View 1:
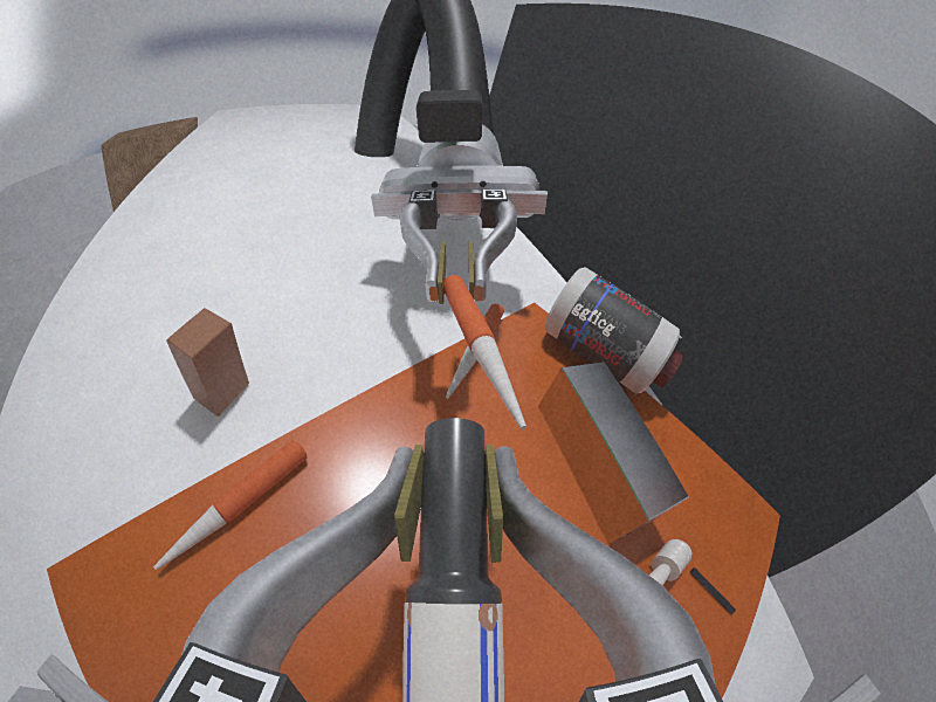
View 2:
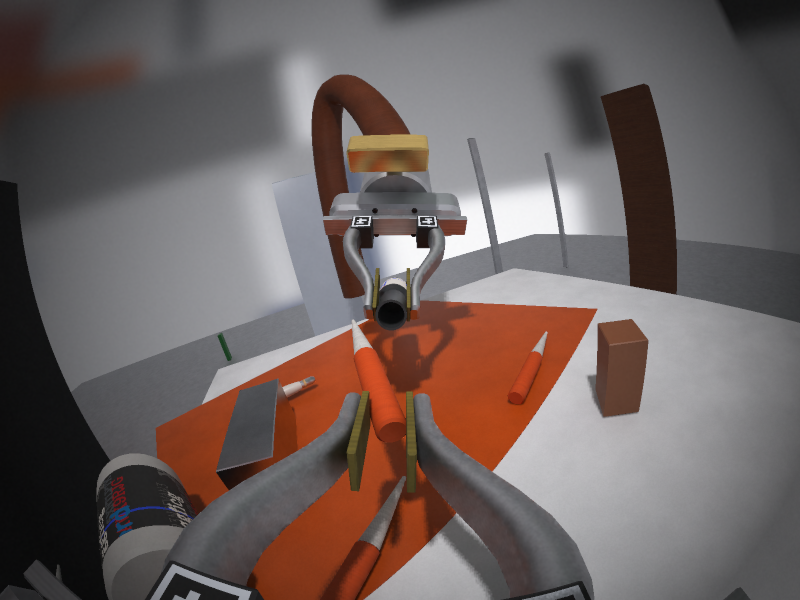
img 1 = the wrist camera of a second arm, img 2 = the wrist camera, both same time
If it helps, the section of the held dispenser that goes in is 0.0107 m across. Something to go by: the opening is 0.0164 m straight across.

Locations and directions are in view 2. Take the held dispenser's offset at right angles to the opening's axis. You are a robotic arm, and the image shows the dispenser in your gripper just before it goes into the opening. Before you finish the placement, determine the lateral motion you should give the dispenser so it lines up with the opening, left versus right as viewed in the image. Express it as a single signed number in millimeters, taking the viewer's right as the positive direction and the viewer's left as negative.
+23.1 mm
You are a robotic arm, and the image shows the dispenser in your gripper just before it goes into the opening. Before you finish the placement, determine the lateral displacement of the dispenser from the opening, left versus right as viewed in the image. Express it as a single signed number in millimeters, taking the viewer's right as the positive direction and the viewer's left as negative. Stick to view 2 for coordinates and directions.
-23.1 mm
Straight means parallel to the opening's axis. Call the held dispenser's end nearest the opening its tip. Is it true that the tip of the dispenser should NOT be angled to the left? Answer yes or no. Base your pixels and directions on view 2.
yes
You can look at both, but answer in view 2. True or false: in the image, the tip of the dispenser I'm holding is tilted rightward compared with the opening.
False
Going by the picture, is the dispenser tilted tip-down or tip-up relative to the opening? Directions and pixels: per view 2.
tip-up
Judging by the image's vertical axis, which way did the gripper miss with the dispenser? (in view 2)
Down
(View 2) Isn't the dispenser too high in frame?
No
